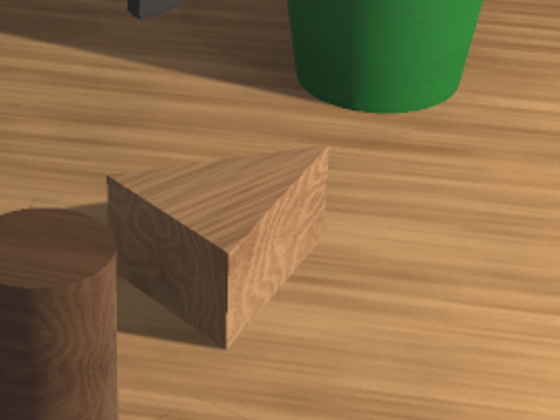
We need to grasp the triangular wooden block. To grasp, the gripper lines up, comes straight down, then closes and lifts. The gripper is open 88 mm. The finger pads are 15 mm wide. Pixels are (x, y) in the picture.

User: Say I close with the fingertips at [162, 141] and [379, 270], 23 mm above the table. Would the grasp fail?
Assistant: No.
